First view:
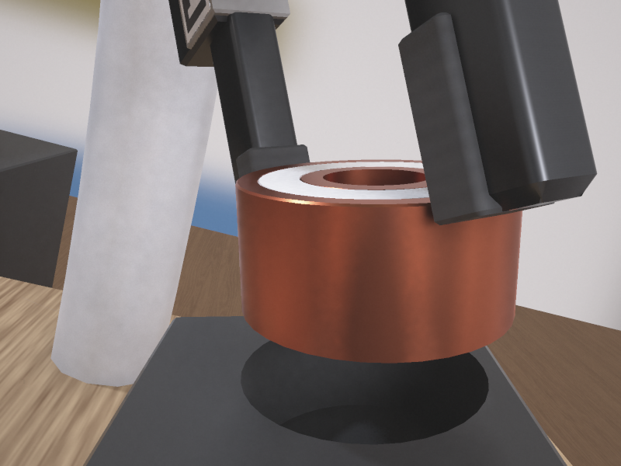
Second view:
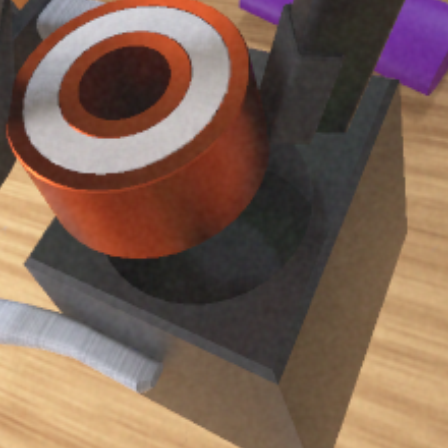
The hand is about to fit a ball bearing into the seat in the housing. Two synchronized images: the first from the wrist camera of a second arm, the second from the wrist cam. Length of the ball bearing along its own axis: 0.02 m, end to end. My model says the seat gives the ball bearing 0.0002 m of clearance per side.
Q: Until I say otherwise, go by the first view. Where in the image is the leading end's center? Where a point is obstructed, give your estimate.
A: (374, 300)
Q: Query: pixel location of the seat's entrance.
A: (362, 369)
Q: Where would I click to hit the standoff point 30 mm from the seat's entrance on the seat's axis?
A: (362, 200)
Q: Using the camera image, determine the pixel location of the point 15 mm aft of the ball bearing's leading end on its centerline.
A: (375, 207)
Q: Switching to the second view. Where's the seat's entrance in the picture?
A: (201, 197)
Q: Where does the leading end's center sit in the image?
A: (154, 151)
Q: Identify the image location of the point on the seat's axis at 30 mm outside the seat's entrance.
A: (162, 99)
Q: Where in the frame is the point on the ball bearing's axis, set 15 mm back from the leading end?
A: (131, 99)
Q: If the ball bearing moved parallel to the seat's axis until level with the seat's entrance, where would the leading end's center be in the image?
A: (174, 195)
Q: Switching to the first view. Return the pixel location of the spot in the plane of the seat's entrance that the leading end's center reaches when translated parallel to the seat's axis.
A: (373, 385)
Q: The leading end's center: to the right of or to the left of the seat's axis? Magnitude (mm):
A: Right, 2.0 mm
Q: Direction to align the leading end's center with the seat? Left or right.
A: Left
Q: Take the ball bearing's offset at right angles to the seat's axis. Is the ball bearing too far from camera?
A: No
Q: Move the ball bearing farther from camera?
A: Yes
